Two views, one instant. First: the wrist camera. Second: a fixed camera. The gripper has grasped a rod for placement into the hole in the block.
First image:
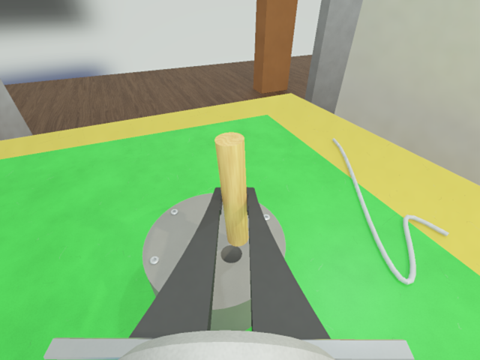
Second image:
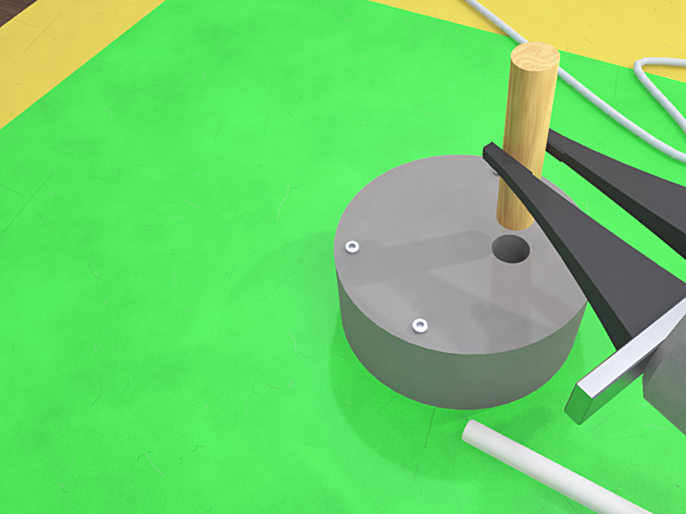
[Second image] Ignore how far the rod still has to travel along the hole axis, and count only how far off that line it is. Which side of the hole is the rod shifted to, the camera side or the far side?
The far side, 6 mm.

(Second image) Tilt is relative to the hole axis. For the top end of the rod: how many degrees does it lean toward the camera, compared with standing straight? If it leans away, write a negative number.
+2.4°

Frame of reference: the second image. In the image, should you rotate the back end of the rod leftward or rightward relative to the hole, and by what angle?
Rightward, 2.0°

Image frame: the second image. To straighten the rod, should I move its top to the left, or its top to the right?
Top to the right
